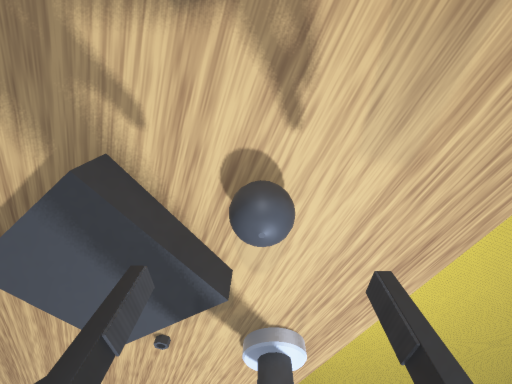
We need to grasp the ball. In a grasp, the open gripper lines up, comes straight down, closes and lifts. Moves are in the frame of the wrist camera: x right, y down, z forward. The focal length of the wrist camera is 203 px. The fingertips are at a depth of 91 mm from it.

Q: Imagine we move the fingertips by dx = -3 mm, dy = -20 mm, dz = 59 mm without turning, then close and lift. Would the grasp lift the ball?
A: Yes.

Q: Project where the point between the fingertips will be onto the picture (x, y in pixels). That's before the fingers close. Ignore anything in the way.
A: [254, 217]
